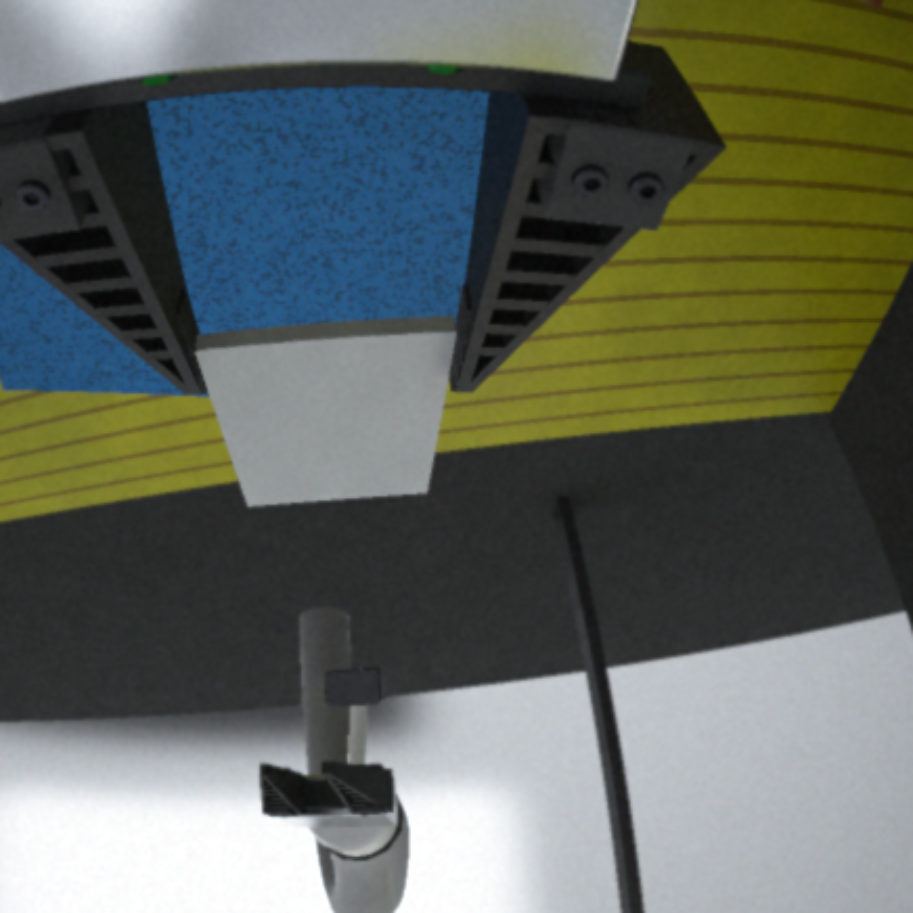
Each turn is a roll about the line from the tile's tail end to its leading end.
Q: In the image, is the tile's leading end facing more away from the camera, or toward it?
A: Away
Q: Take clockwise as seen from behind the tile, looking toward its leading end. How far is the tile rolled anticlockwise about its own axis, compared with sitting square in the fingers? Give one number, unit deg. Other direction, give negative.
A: 5
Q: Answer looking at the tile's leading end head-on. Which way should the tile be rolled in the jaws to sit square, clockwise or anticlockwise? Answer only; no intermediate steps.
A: Anticlockwise
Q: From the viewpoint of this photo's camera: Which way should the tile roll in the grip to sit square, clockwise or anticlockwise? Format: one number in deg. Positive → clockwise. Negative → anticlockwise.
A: 5
